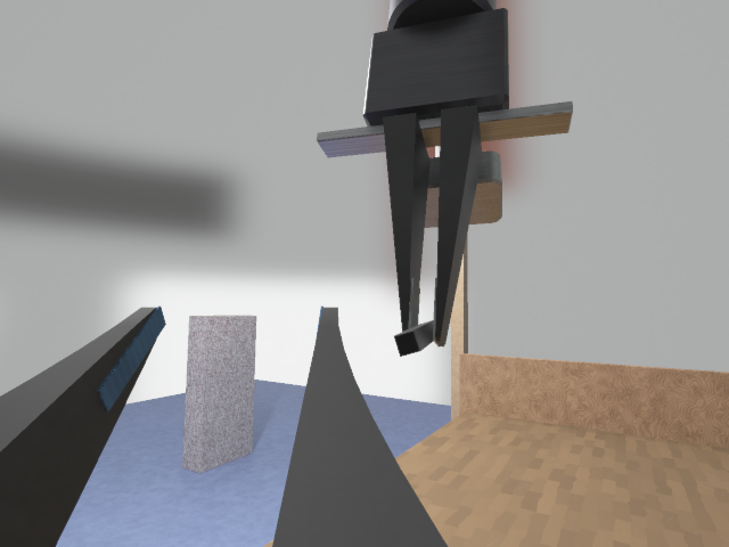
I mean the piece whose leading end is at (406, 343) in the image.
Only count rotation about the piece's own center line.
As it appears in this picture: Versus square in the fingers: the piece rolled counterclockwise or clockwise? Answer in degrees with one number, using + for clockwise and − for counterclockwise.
-18
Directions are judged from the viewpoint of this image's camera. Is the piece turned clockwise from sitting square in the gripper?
no
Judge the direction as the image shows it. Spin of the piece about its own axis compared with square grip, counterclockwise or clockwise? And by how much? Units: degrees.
counterclockwise, 18°
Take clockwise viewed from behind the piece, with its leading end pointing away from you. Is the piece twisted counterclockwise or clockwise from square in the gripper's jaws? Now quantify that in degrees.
clockwise, 18°
